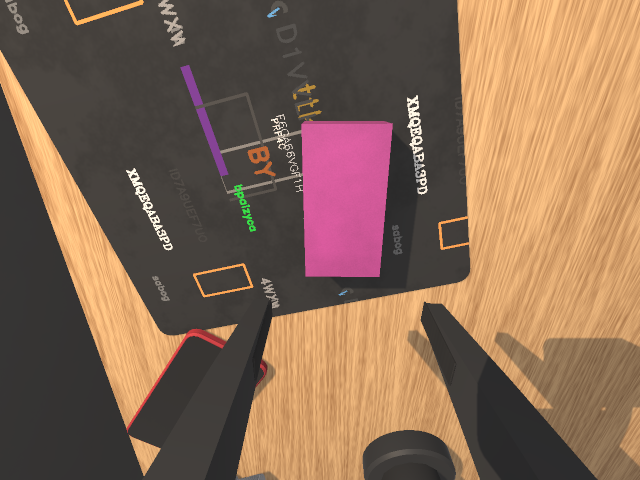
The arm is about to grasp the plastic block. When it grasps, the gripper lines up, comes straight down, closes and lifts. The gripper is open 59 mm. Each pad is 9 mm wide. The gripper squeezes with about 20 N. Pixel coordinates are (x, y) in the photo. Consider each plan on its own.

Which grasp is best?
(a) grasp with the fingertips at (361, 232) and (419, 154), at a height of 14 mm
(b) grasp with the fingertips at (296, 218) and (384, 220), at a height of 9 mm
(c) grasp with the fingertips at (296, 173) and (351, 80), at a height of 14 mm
(b)
